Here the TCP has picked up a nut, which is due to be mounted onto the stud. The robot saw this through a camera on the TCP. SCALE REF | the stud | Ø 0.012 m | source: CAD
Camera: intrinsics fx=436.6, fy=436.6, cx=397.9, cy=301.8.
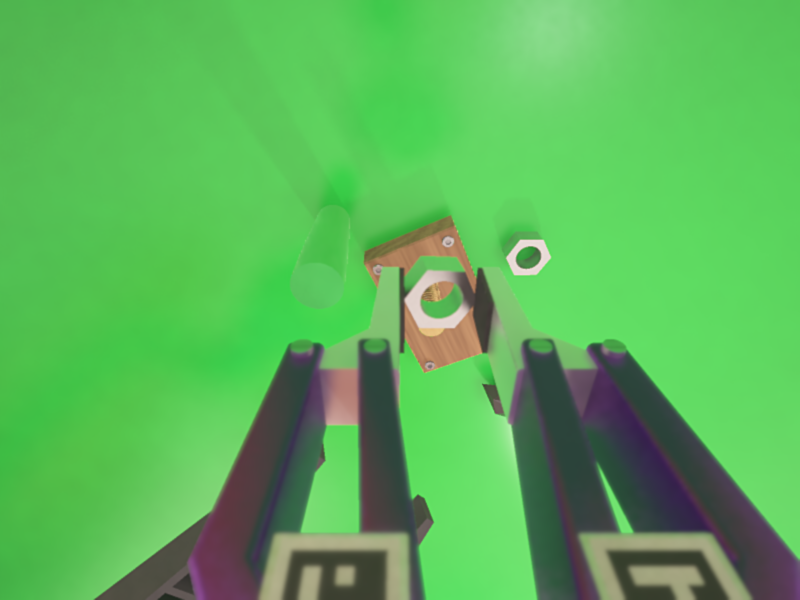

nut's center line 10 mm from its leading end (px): x=441, y=300
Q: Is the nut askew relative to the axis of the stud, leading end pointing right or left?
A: left
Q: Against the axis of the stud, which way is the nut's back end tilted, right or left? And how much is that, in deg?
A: right, 7 degrees
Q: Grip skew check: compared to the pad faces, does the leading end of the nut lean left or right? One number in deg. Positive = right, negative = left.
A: -8
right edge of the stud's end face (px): x=445, y=323
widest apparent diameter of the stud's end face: 27 px
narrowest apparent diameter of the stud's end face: 22 px
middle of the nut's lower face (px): x=434, y=284
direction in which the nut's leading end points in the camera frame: [-0.15, -0.51, 0.85]
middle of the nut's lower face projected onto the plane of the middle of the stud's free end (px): x=425, y=239
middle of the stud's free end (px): x=432, y=326
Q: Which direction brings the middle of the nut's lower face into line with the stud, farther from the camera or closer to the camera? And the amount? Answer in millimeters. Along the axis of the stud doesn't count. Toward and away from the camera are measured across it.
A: farther, 40.4 mm
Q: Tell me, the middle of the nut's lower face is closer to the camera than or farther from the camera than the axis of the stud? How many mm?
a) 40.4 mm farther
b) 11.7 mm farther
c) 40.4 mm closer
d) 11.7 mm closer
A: c
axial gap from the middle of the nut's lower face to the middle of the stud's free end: 32.8 mm
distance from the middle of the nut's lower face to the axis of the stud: 40.5 mm
